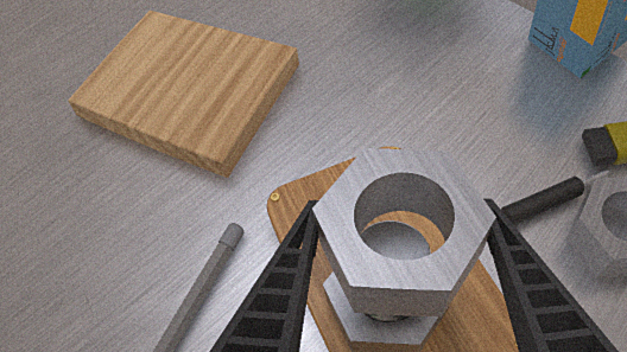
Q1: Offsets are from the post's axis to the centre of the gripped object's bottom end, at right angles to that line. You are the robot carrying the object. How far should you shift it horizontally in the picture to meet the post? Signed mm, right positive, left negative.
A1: -3 mm

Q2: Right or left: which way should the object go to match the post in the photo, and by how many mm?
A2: Left, 3 mm

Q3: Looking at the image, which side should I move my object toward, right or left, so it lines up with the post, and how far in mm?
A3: Left, 3 mm

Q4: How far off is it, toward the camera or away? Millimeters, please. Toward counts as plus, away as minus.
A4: +2 mm

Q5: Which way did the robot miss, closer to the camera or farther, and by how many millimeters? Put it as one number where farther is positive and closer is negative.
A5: -2 mm
